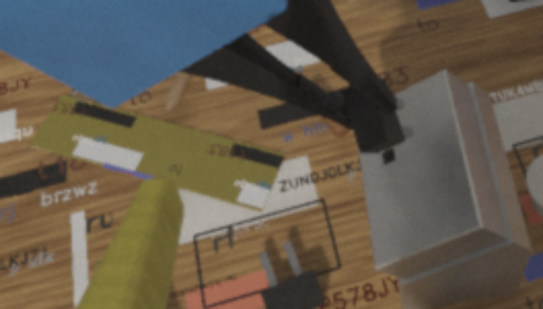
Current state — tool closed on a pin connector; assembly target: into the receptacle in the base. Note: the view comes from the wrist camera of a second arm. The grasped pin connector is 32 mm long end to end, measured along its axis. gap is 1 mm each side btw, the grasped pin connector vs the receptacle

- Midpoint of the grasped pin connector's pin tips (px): (404, 118)
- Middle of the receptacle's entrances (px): (385, 142)
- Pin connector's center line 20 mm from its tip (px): (379, 116)
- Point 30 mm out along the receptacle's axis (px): (342, 119)
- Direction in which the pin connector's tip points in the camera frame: [0.49, 0.16, 0.86]
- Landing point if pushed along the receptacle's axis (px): (419, 127)
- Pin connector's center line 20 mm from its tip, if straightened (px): (376, 101)

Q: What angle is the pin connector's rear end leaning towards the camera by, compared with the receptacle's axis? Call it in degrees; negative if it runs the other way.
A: +12.8

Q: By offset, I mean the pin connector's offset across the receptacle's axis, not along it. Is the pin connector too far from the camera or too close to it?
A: Too close to the camera, by 12 mm.

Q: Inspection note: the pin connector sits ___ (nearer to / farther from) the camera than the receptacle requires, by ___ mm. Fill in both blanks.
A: Nearer to, 12 mm

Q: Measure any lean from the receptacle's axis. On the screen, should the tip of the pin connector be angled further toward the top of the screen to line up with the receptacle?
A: No

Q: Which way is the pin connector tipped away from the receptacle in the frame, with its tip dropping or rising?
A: rising
